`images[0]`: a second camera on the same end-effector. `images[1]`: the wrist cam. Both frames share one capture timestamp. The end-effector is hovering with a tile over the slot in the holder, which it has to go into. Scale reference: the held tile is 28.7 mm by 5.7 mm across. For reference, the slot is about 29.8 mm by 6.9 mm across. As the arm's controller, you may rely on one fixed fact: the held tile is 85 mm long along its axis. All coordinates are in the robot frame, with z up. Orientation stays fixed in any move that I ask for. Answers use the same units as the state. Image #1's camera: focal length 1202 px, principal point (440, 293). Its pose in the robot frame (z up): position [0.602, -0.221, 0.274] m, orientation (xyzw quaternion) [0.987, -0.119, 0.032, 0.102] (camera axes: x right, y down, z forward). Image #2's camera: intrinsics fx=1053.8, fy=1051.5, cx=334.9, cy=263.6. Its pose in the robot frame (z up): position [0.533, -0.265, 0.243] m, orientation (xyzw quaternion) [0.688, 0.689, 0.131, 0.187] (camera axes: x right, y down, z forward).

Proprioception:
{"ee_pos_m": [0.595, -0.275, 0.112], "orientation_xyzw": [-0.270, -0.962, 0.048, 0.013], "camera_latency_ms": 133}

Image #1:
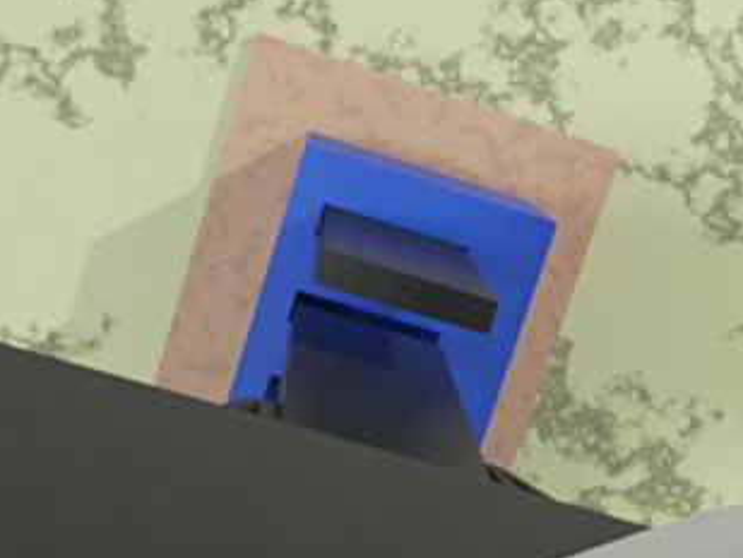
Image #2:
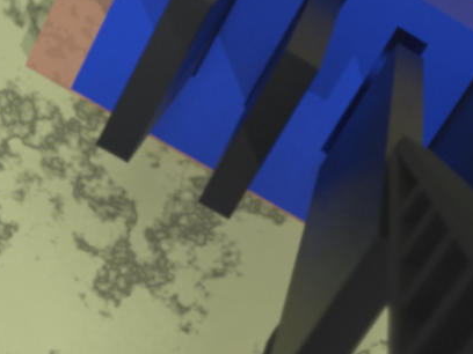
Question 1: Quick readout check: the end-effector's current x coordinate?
0.595 m
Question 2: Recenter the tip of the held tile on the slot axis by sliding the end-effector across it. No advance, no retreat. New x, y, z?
[0.595, -0.275, 0.112]
